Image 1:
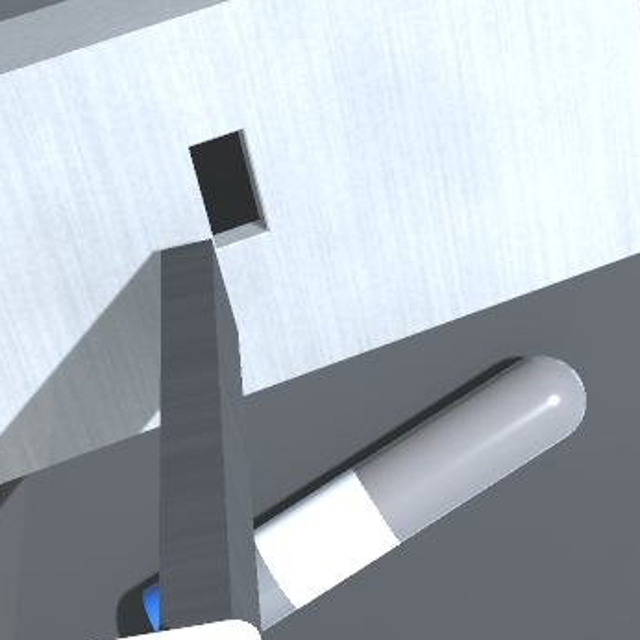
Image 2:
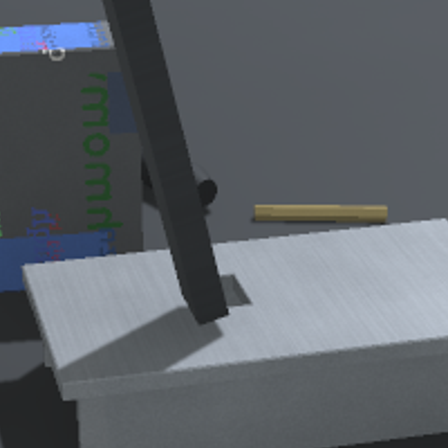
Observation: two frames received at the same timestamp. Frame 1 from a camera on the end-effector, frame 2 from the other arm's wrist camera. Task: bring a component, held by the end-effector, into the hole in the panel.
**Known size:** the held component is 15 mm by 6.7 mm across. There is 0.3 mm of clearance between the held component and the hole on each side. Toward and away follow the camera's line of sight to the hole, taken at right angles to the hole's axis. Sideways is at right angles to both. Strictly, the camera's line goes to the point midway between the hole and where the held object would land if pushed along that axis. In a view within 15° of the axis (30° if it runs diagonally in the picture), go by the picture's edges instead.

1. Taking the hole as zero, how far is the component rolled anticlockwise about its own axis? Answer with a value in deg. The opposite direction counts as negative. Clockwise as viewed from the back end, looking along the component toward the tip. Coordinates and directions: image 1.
+1
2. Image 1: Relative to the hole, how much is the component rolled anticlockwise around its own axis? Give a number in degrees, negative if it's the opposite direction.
+1
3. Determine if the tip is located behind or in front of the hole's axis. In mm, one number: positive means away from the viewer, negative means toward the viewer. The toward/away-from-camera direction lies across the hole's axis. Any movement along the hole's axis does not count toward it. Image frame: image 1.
+9.4
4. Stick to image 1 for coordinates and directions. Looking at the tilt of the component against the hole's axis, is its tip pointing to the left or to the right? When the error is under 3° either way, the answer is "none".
right
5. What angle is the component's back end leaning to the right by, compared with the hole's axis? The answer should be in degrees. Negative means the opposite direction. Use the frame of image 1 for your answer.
-13
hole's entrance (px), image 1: (229, 191)
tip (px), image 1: (200, 291)
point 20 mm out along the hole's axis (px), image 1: (274, 261)
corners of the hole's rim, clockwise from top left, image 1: (188, 148), (242, 130), (268, 231), (216, 249)
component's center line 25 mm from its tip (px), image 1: (204, 407)
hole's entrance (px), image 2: (226, 290)
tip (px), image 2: (205, 305)
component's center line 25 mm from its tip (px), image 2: (177, 199)
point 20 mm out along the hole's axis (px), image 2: (227, 204)
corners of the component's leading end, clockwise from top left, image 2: (181, 295), (211, 284), (229, 315), (199, 325)
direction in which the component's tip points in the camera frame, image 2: [0.26, 0.78, 0.58]
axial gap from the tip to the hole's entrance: 2.8 mm
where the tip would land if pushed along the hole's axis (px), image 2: (205, 317)
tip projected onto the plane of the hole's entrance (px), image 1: (195, 281)
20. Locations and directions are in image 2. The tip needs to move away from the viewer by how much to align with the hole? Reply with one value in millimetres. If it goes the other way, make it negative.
+12.8
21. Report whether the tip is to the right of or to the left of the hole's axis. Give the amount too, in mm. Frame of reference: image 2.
4.5 mm left
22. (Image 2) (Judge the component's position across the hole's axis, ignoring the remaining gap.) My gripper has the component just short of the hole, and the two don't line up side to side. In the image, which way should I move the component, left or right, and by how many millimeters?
Right, 4.5 mm
